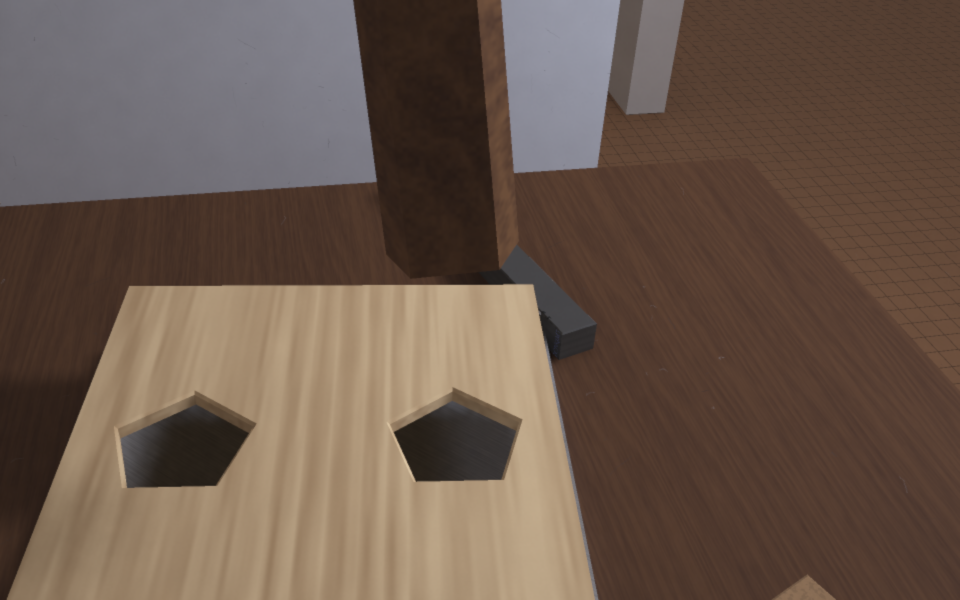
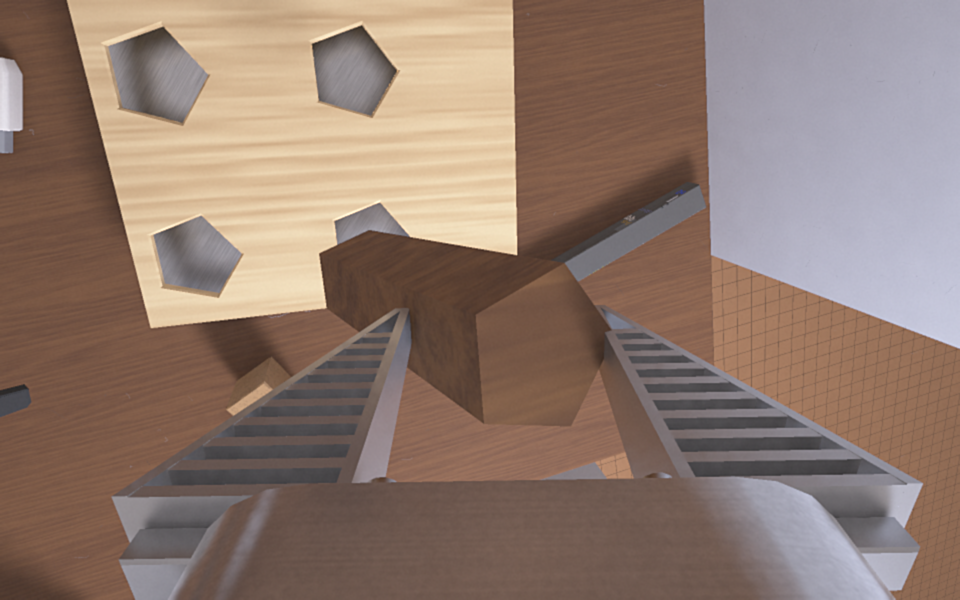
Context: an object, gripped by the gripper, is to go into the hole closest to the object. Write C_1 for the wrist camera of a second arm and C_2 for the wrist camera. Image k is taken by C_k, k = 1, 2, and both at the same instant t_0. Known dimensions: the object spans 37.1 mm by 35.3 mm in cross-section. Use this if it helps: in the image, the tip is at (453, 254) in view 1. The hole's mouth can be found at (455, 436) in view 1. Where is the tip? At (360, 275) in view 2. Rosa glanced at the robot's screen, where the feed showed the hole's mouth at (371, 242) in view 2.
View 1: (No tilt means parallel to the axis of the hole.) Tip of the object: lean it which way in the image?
Left

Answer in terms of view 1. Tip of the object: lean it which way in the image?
Left

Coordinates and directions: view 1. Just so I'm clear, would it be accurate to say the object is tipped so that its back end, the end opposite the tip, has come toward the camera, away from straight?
No

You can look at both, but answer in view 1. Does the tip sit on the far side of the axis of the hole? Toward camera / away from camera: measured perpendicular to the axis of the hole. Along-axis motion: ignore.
No

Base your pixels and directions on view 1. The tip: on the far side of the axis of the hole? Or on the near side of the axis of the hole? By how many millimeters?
8.4 mm to the near side

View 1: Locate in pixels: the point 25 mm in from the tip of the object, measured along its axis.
(444, 164)

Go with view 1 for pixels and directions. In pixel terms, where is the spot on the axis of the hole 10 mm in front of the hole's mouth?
(456, 414)

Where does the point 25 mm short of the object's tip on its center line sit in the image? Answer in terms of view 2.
(379, 283)

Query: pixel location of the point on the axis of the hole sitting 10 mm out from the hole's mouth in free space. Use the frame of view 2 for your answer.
(372, 246)

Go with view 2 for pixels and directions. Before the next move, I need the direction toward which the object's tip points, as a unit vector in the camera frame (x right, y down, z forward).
[-0.49, -0.16, 0.86]

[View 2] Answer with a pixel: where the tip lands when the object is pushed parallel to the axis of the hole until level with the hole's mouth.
(355, 237)

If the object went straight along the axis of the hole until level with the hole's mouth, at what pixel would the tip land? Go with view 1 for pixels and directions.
(446, 454)

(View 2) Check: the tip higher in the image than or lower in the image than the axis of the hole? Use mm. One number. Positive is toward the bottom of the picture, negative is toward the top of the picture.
-3.2
